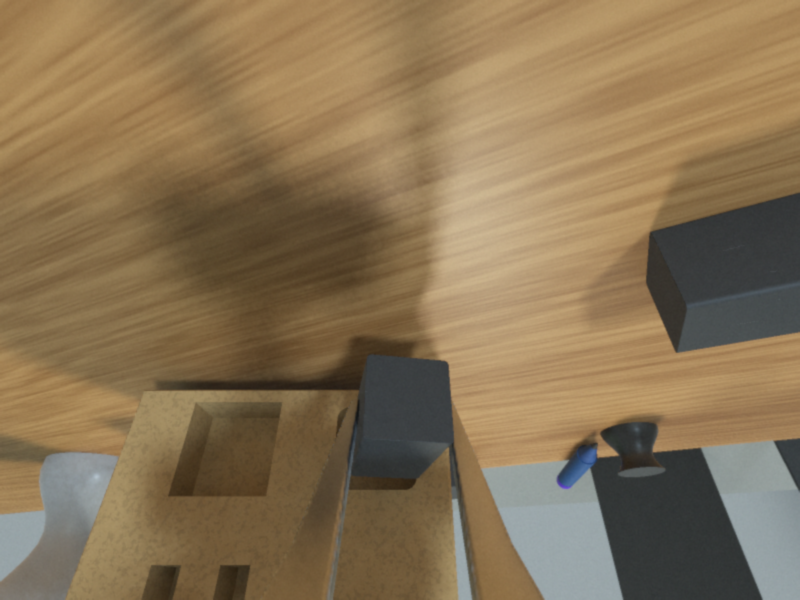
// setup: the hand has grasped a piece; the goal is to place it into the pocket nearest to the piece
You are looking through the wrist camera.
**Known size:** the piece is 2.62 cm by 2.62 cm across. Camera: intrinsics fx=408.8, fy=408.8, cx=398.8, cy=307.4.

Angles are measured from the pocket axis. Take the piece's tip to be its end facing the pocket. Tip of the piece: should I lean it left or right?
Right.
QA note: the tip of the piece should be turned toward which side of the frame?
Right
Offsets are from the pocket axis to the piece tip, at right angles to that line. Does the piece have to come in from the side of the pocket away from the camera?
No
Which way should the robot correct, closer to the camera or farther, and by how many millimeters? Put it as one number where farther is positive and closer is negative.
+1 mm
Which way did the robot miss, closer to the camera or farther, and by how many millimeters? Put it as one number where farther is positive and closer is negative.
-1 mm
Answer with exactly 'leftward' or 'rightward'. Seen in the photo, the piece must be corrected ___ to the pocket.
leftward
